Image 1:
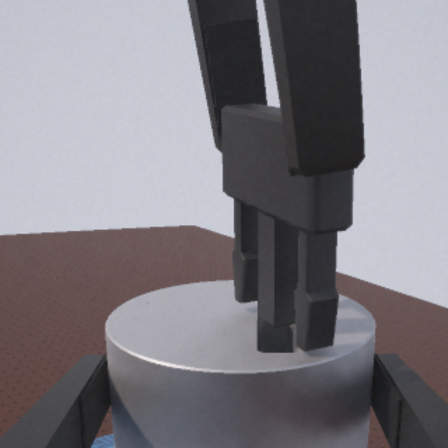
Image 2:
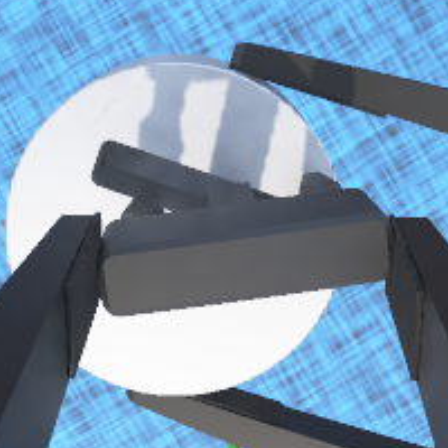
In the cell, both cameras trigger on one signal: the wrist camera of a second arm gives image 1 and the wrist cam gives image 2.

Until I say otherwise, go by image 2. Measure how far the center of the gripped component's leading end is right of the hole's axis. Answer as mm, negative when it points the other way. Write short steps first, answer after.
Leading end at (229, 203), hole at (199, 195)
Gap along the axis ≈ 1.9 mm
Pushed straight in, it lands at (229, 201)
Its miss has a component of 30.3 px right
Scale that way ≈ 5.91 px/mm
Offset = 30.3 / 5.91 = 5.1 mm
So: 5.1

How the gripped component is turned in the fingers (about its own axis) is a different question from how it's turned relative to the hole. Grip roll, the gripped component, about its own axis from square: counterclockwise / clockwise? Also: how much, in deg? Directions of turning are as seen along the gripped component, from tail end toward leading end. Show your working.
Across its leading end, its midline runs from (135, 215) to (324, 190)
Square in the fingers, that would run from (134, 203) to (324, 202)
So it's rolled about 8° counterclockwise
So: Counterclockwise, 8 degrees

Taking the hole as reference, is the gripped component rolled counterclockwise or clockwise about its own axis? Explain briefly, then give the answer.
Across its leading end, its midline runs from (135, 215) to (324, 190)
Matched to the hole, that would run from (139, 173) to (318, 232)
So it's rolled about 26° counterclockwise
So: Counterclockwise

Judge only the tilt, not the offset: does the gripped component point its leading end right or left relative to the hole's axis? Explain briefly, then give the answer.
Leading end at (229, 203)
30 mm back along its center line: (241, 244)
If it were straight, that would be at (232, 241)
The difference has a component of 8.7 px right
At about 7.04 px/mm, that's 8.7 / 7.04 = 1.2 mm
Its tail end leans asin(1.2 / 30) = 2° that way, so its leading end points left
So: Left
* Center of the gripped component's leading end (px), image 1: (280, 320)
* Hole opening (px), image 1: (276, 320)
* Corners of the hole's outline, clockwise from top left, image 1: (257, 294), (292, 294), (299, 352), (256, 352)
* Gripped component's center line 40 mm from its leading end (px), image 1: (281, 126)
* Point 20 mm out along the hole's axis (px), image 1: (277, 229)
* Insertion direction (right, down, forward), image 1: [0.01, 0.97, 0.26]
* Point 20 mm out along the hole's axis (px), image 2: (197, 218)
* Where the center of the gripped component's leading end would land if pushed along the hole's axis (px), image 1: (280, 328)

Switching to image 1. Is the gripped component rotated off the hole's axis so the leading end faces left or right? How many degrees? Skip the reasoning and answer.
0 degrees
